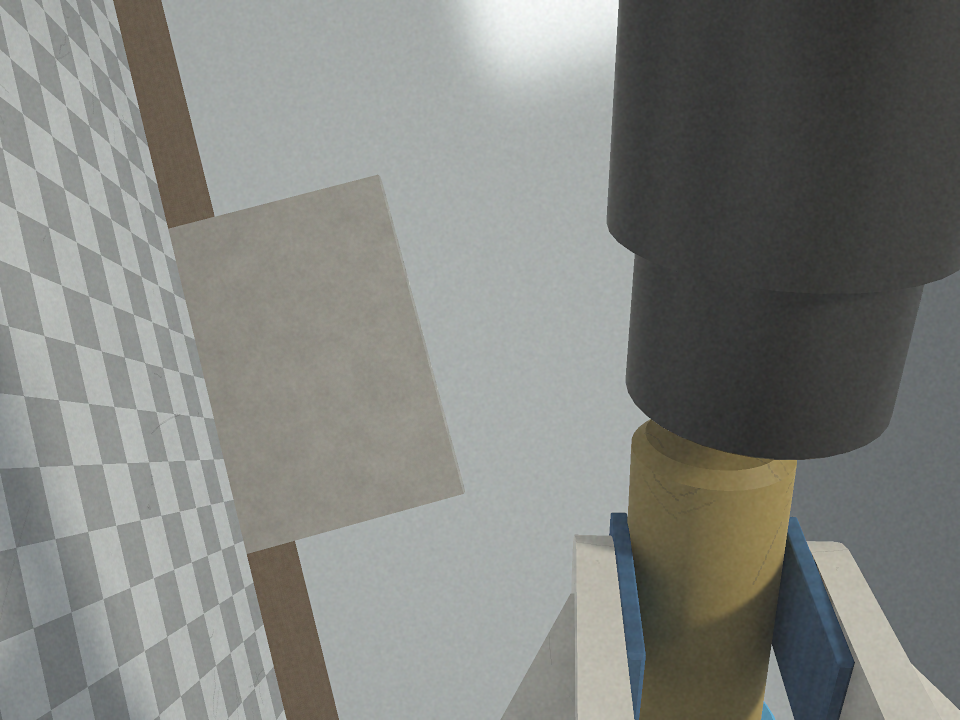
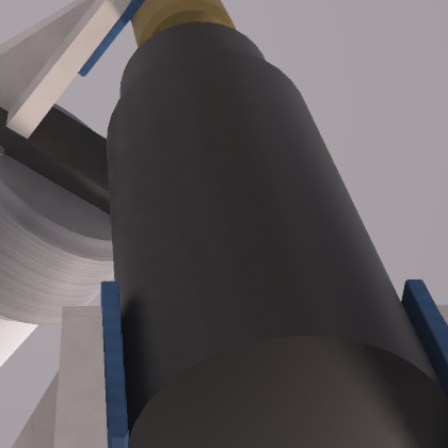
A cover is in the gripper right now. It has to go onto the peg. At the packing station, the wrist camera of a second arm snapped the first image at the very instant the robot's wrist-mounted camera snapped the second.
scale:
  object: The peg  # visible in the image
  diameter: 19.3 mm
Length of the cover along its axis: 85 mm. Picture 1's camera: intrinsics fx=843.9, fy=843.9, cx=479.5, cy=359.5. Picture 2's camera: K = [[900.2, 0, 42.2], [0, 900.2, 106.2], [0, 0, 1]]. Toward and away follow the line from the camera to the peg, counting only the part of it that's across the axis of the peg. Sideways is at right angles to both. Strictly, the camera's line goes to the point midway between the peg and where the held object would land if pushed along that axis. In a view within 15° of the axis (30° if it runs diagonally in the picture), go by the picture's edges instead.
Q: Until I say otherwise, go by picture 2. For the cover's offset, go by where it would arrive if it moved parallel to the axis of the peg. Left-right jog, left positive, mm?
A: -1.8 mm

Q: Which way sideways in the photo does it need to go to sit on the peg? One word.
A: right

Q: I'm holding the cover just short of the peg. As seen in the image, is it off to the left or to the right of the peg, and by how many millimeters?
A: To the left, 1.8 mm

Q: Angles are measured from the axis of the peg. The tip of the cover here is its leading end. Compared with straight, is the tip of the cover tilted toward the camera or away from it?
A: The tip is tilted 3.0° toward the camera.

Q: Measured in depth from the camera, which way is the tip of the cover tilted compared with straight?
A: Toward the camera

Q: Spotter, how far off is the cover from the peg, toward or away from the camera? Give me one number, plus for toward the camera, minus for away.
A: -4.7 mm

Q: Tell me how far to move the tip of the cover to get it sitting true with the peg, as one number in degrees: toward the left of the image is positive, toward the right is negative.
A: 2.6°

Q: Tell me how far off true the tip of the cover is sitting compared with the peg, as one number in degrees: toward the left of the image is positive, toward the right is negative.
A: -2.6°
